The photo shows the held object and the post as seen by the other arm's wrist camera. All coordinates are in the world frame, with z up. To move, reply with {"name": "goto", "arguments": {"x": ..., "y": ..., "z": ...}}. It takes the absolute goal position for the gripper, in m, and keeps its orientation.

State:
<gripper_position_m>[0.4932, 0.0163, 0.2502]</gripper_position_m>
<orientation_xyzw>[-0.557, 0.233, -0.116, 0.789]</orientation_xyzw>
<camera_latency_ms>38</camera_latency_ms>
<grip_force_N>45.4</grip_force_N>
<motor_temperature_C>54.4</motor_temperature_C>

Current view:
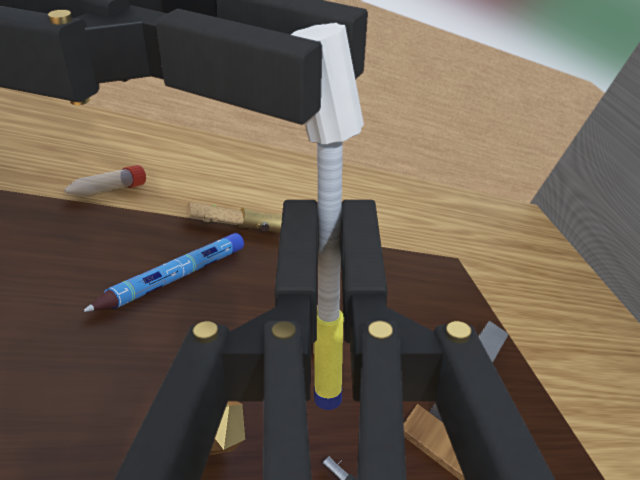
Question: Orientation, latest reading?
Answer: [-0.557, 0.233, -0.116, 0.789]
